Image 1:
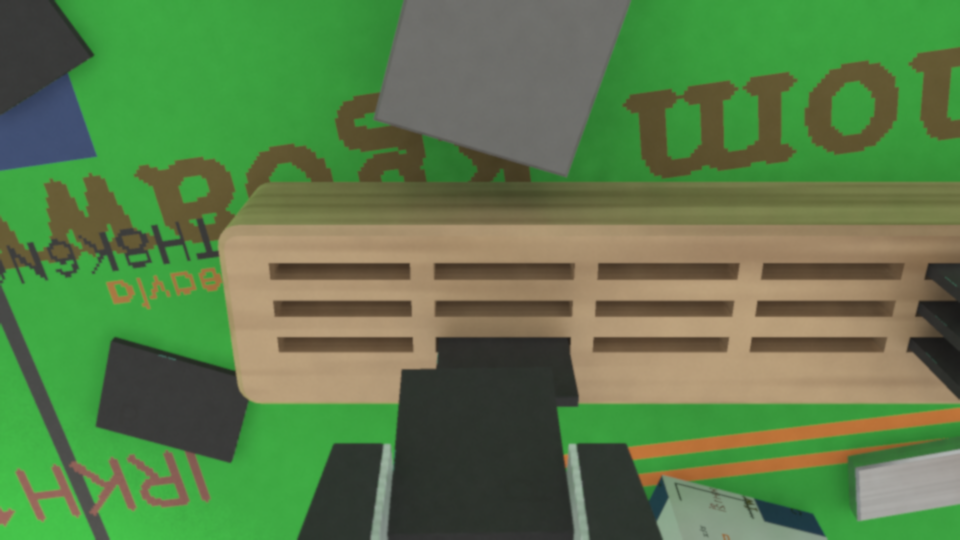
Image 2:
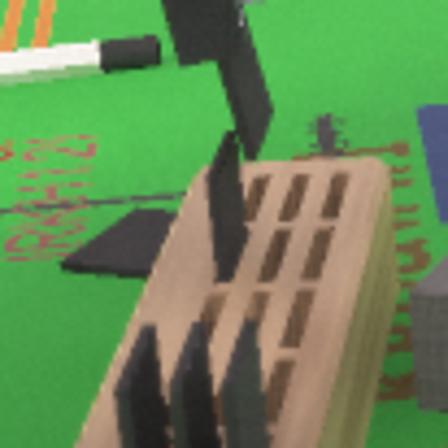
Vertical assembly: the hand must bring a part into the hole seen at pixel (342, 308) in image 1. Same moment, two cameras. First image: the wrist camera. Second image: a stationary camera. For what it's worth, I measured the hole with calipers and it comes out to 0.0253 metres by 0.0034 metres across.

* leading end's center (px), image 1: (476, 372)
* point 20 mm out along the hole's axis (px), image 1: (323, 365)
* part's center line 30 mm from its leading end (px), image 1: (480, 526)
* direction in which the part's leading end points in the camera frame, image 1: [-0.02, -0.57, 0.82]
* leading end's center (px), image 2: (260, 137)
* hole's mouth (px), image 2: (294, 196)
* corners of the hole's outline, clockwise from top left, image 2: (293, 173), (311, 173), (295, 220), (277, 221)
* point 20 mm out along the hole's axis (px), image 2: (284, 93)
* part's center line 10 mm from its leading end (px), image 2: (244, 84)
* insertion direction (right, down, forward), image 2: [0.05, 0.93, 0.37]
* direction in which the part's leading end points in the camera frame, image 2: [0.23, 0.90, 0.38]
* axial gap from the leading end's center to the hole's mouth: 20.0 mm
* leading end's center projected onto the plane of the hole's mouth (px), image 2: (271, 245)
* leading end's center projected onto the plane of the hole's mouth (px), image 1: (476, 314)

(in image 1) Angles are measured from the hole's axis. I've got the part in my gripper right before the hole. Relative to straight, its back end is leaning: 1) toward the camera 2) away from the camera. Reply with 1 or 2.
2

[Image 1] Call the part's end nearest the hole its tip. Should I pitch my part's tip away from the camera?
Yes.

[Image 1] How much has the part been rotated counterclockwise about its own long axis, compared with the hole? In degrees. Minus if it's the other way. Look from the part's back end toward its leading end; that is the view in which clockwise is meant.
0

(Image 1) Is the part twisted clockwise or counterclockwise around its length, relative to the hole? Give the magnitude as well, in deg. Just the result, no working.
0°

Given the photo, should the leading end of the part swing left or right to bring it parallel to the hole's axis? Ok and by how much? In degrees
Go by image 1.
right, 3°

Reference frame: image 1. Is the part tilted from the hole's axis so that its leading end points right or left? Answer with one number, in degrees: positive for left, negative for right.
3

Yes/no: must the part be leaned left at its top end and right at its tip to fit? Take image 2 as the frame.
no

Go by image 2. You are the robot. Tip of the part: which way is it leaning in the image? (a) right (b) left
a
